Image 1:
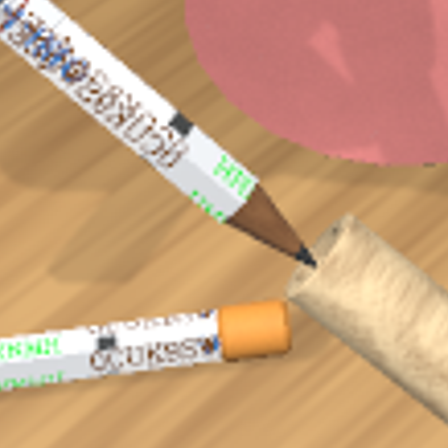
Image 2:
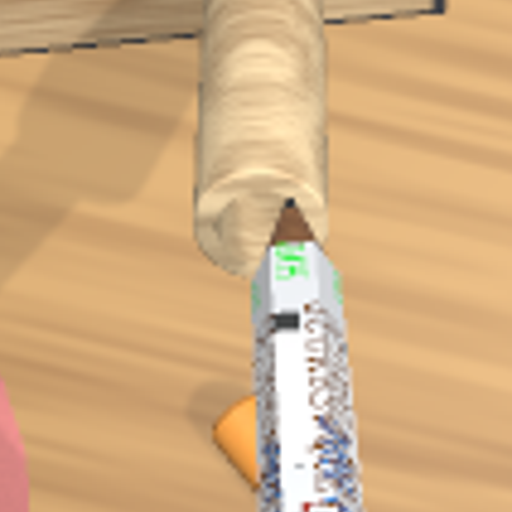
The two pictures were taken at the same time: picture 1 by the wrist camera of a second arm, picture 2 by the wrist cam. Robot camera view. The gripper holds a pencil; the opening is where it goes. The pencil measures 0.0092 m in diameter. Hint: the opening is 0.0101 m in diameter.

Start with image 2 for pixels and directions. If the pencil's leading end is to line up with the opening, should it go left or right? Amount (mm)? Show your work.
Leading end at (290, 200), opening at (261, 228)
Gap along the axis ≈ 0.2 mm
Pushed straight in, it lands at (290, 199)
Its miss has a component of 28.8 px right
Scale that way ≈ 9.04 px/mm
Offset = 28.8 / 9.04 = 3.2 mm
So: 3.2 mm left
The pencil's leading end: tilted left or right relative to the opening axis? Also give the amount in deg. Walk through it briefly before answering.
Leading end at (290, 200)
30 mm back along its center line: (300, 359)
If it were straight, that would be at (290, 396)
The difference has a component of 9.4 px right
At about 10.16 px/mm, that's 9.4 / 10.16 = 0.9 mm
Its back end leans asin(0.9 / 30) = 2° that way, so its leading end points left
So: 2° left
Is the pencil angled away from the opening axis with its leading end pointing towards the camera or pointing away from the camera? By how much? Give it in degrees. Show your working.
Leading end at (290, 200)
30 mm back along its center line: (300, 359)
If it were straight, that would be at (290, 396)
The difference has a component of 33.9 px towards the camera
At about 7.47 px/mm, that's 33.9 / 7.47 = 4.5 mm
Its back end leans asin(4.5 / 30) = 9° that way, so its leading end points away from the camera
So: 9° away
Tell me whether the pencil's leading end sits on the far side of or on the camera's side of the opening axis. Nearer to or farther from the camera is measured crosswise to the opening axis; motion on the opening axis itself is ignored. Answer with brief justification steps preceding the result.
Image 2: leading end at (290, 200), opening at (261, 228)
Image 1: leading end at (315, 265), opening at (317, 254)
Let g be the gap along the axis, d the offset away from image 2's camera, and s the offset to the right in image 2
s ≈ 3.2 mm
In image 2 it looks -2.9 mm out along the axis: 0.63 g + 0.78 d - 0.01 s = -2.9
In image 1 it looks -0.7 mm out along the axis: 0.98 g + 0.18 d - 0.08 s = -0.7
Solving: g = 0.3 mm, d = -3.9 mm
So: Camera's side
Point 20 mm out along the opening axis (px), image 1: (210, 169)
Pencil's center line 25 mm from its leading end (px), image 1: (186, 156)
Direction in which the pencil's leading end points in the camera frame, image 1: [0.72, 0.66, 0.23]
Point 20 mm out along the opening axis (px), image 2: (259, 353)
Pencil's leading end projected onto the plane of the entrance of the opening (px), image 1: (316, 266)
